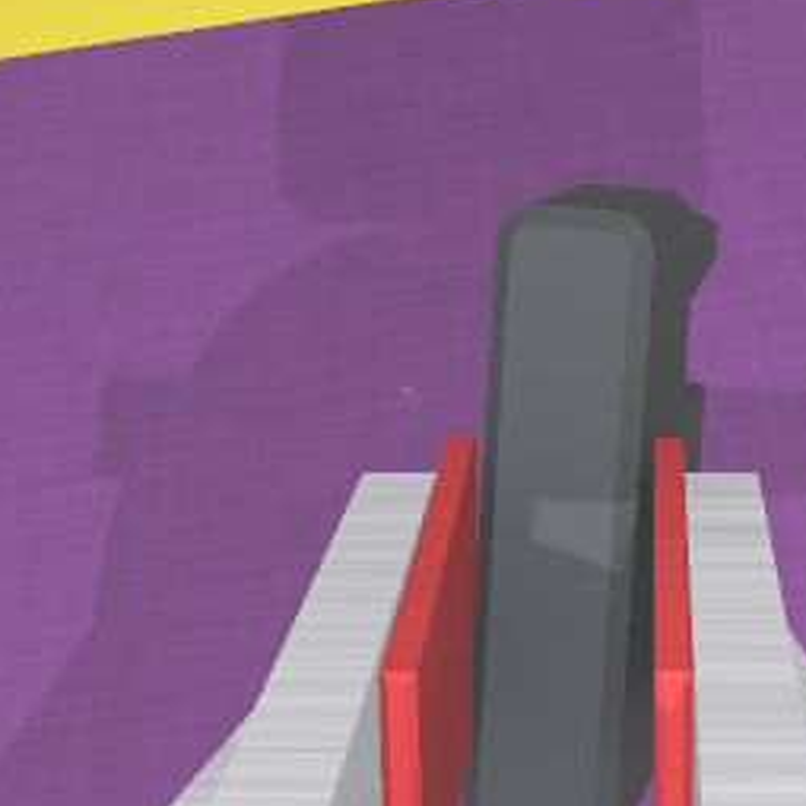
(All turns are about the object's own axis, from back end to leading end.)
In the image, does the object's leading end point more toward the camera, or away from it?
Away

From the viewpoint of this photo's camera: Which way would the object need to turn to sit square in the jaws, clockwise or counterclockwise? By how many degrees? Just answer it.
Counterclockwise, 3.9°

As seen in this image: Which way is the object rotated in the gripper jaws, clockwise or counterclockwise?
Clockwise

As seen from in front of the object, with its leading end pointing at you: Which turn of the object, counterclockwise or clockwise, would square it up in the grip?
Clockwise

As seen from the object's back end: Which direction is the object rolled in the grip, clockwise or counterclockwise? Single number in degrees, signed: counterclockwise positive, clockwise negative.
-3.9
